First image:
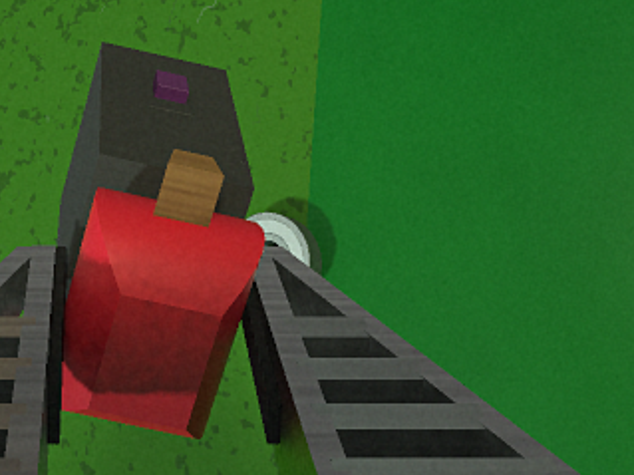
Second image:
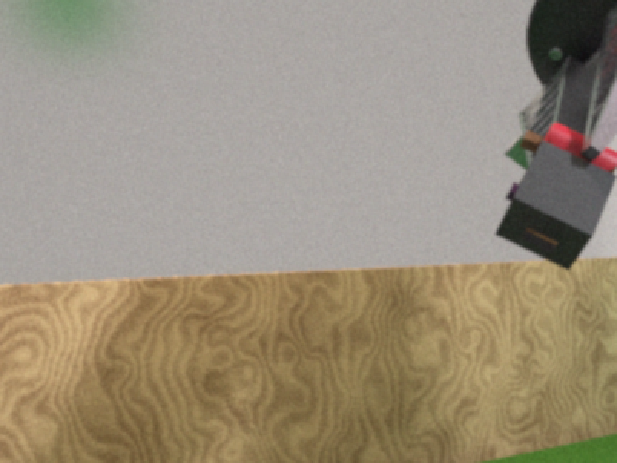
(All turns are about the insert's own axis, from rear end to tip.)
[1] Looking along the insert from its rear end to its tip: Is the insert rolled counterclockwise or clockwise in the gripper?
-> clockwise
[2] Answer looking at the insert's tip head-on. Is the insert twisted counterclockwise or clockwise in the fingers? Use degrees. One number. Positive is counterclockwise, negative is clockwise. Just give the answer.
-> 13
